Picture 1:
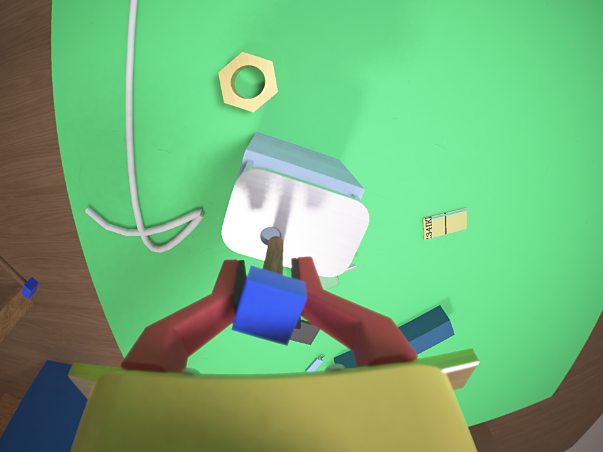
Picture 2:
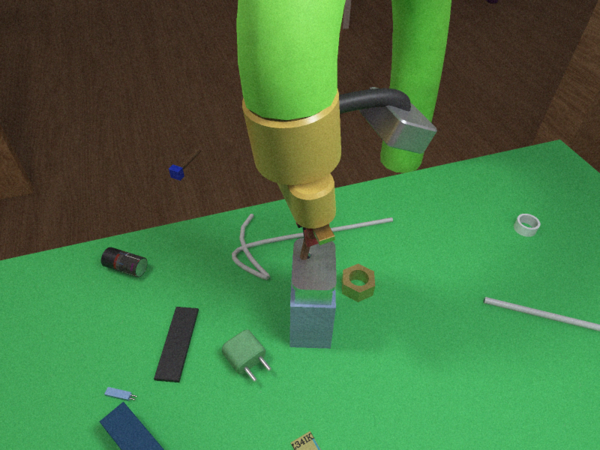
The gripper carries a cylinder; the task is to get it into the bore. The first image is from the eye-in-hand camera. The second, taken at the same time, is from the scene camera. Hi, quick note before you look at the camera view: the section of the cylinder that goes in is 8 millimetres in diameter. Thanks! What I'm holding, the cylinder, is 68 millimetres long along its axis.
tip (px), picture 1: [275, 243]
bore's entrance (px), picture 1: [270, 236]
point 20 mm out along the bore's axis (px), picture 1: [269, 256]
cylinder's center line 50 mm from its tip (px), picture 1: [270, 289]
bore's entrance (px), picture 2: [306, 254]
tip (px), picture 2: [303, 257]
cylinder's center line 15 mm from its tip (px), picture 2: [306, 246]
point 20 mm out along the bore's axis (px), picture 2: [306, 242]
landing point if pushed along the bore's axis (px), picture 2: [303, 257]
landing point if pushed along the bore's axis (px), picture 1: [275, 243]

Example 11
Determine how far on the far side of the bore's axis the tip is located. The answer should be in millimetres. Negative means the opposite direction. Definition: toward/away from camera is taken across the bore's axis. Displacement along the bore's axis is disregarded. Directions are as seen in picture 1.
3

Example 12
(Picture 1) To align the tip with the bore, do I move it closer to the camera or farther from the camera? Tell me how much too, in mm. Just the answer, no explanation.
closer, 3 mm

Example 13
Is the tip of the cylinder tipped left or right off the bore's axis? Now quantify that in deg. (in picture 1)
right, 2°

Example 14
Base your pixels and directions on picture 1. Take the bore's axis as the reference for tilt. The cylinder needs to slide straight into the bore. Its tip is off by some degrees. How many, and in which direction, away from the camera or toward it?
9 degrees, away from the camera.

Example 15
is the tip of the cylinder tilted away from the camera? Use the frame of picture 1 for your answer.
yes

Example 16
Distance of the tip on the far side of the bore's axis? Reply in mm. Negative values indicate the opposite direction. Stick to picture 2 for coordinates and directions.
-4

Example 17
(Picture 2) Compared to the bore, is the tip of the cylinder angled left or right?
Left.

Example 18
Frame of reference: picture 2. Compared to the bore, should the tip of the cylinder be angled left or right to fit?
Right.
